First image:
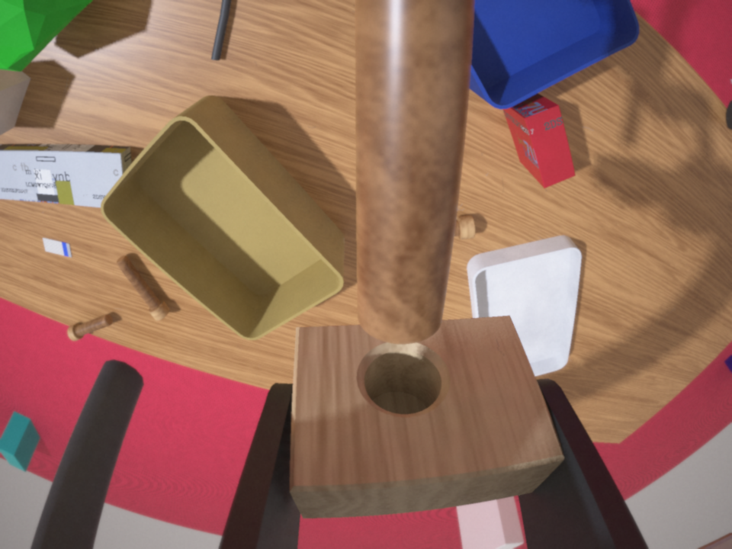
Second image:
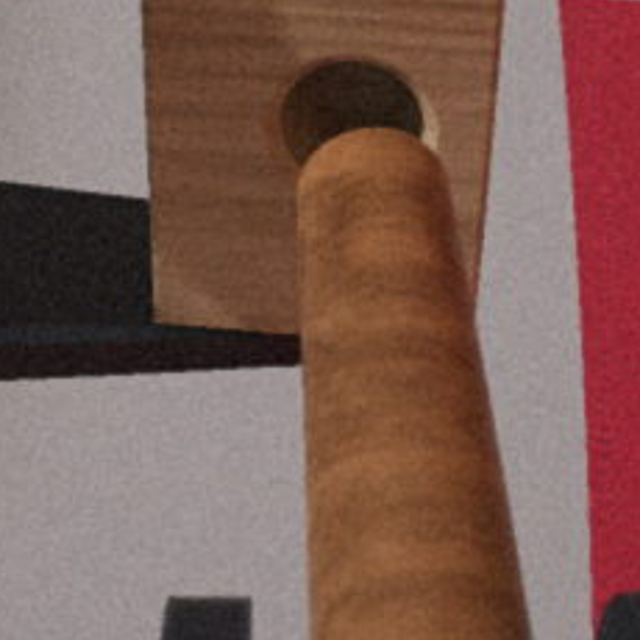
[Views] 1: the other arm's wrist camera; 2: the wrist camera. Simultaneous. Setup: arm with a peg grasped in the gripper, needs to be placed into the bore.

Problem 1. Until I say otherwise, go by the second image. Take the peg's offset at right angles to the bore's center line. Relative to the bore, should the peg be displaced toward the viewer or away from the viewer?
Away from the viewer
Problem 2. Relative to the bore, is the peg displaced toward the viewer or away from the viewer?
Toward the viewer
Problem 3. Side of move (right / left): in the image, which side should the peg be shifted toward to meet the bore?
Left
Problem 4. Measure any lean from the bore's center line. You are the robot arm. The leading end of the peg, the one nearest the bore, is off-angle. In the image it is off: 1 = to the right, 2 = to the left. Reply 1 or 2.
2
